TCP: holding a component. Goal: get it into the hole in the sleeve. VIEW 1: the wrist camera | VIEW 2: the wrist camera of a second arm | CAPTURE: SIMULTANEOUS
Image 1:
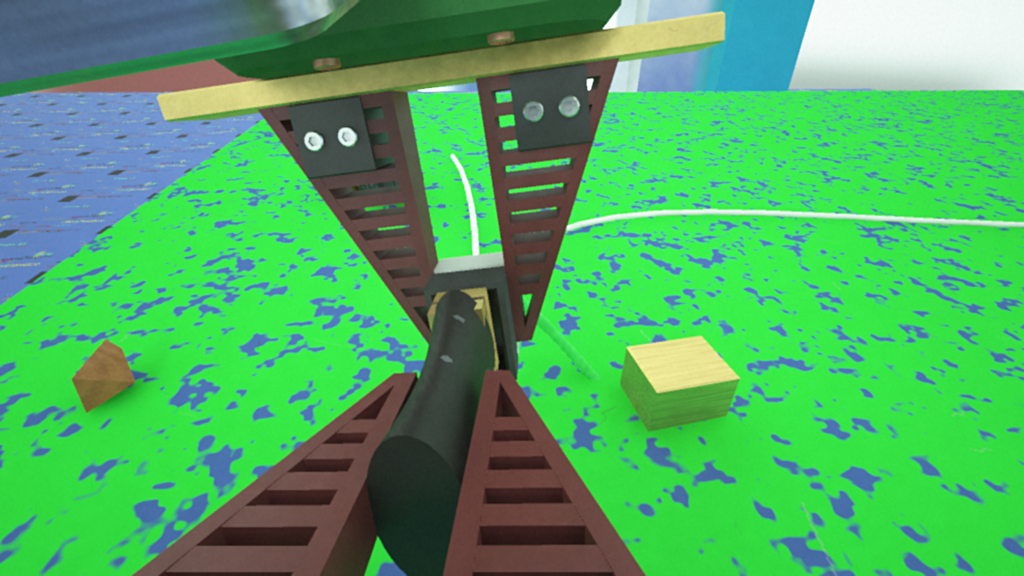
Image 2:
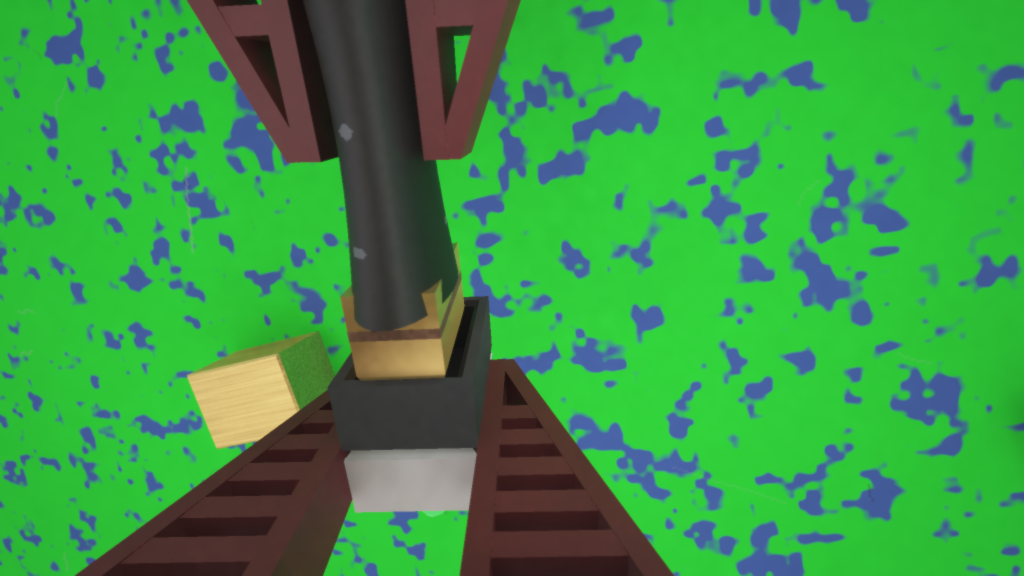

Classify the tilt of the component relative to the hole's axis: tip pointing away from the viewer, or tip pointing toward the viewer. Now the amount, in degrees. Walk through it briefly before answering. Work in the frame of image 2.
If it were straight, the component would be seen about 61° from end-on
It's seen about 62° from end-on
Its rear end leans 62 - 61 = 1° away from the viewer, so its tip points toward the viewer
Final answer: toward, 1 degree
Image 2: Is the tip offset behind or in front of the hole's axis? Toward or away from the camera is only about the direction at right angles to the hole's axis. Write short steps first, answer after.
Image 2: tip at (418, 342), hole at (421, 333)
Image 1: tip at (469, 326), hole at (472, 336)
Let g be the gap along the axis, d the offset away from image 2's camera, and s the offset to the right in image 2
s ≈ -0.7 mm
In image 2 it looks -1.2 mm out along the axis: 0.89 g + 0.46 d = -1.2
In image 1 it looks -1.3 mm across the axis (right is positive): 0.61 d - 0.8 s = -1.3
Solving: g = 0.2 mm, d = -3.0 mm
Final answer: in front
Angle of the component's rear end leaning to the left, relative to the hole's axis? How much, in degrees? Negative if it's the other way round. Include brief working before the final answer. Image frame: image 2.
Tip at (418, 342)
30 mm back along its center line: (388, 141)
If it were straight, that would be at (391, 140)
The difference has a component of 2.4 px to the left
At about 7.89 px/mm, that's 2.4 / 7.89 = 0.3 mm
Its rear end leans asin(0.3 / 30) = 1° that way, so its tip points to the right
Final answer: 1
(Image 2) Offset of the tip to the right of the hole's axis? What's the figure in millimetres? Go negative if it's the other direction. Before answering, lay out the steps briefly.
Tip at (418, 342), hole at (421, 333)
Gap along the axis ≈ 0.2 mm
Pushed straight in, it lands at (418, 343)
Its miss has a component of 4.4 px to the left
Scale that way ≈ 6.53 px/mm
Offset = 4.4 / 6.53 = 0.7 mm
Final answer: -0.7
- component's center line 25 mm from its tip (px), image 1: (454, 386)
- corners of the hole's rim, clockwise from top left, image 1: (435, 297), (493, 291), (506, 373), (452, 378)
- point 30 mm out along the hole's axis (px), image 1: (452, 414)
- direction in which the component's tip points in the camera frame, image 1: [0.02, -0.36, 0.93]
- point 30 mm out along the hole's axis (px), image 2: (396, 140)
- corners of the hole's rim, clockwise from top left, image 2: (396, 304), (474, 302), (456, 373), (351, 376)
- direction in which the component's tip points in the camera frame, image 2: [0.05, 0.93, 0.36]
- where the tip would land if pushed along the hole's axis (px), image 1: (469, 325)
